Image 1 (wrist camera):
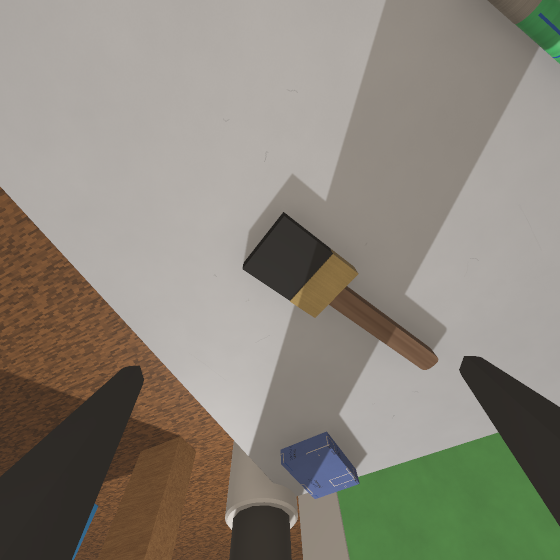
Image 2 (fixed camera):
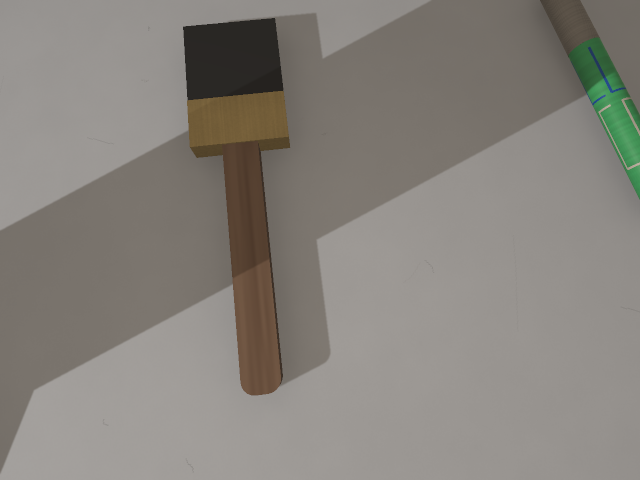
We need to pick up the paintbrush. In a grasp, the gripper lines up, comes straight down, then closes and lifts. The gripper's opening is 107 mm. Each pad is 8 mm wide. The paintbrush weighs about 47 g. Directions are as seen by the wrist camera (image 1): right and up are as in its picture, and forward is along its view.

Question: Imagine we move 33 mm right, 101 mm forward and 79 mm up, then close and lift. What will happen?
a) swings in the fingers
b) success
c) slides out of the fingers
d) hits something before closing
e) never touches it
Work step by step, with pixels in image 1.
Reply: Open fingertips: [261, 208] and [418, 205]
Their height above the table: 9 mm
Way in: clear.
Between the pads: nothing. They close 1 mm to the side of it.
Answer: e
